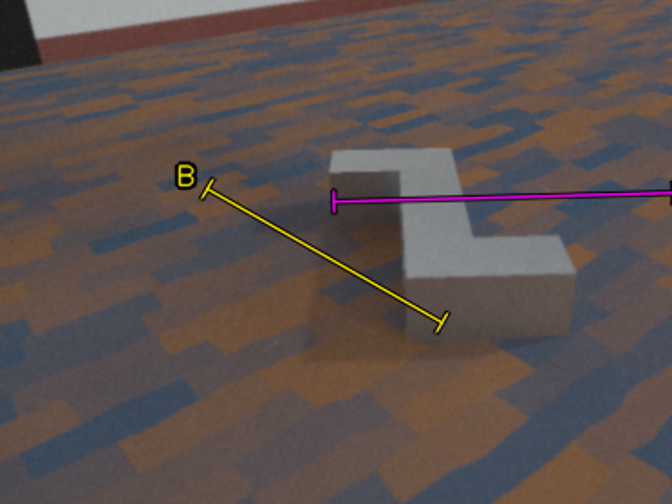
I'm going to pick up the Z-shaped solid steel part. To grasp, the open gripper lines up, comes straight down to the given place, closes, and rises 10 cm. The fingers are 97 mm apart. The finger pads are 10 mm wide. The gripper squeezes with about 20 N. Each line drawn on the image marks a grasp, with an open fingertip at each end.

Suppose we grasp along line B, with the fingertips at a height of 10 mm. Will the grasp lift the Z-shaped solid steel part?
No
